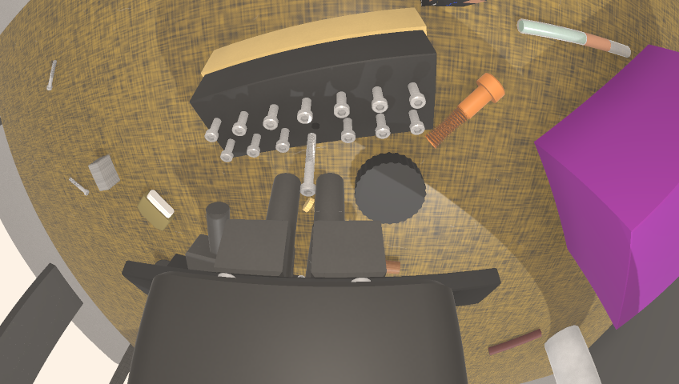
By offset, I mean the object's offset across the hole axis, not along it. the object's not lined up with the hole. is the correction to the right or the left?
to the right

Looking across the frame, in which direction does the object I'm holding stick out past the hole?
To the left.

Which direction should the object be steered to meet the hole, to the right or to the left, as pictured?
It should be steered to the right.

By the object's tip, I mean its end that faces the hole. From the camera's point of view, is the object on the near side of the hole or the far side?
The far side.

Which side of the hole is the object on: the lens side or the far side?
the far side

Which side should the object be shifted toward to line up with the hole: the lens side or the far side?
the lens side
